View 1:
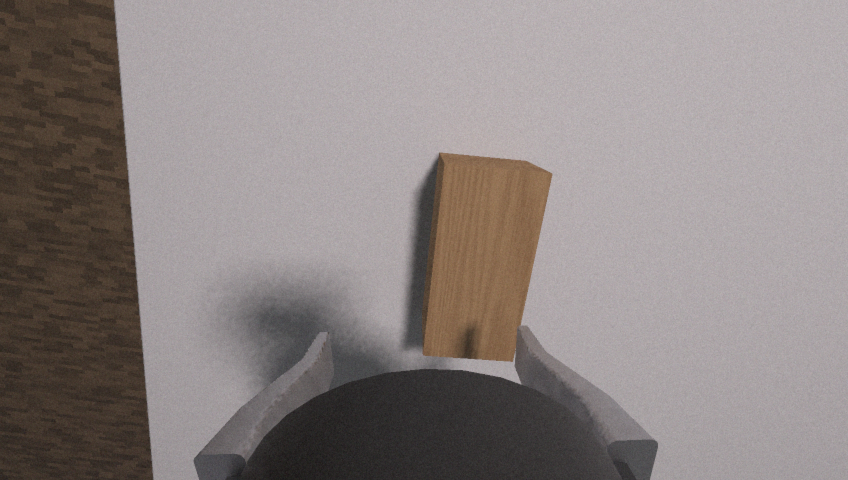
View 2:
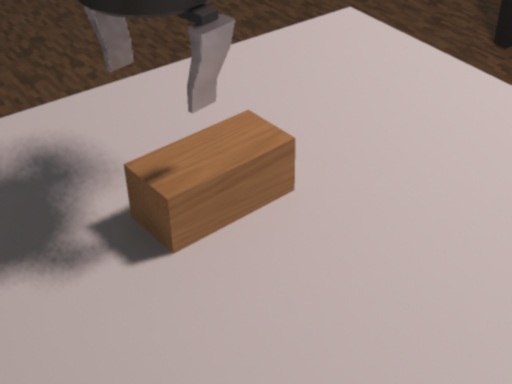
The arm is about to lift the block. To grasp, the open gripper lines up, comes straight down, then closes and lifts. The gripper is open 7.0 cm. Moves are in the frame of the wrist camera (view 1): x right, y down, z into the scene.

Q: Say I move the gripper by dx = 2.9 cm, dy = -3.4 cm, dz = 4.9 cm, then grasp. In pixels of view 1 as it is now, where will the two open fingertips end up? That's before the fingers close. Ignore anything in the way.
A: (412, 257) and (549, 253)

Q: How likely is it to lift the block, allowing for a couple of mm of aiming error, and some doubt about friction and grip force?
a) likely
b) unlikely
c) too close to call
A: a
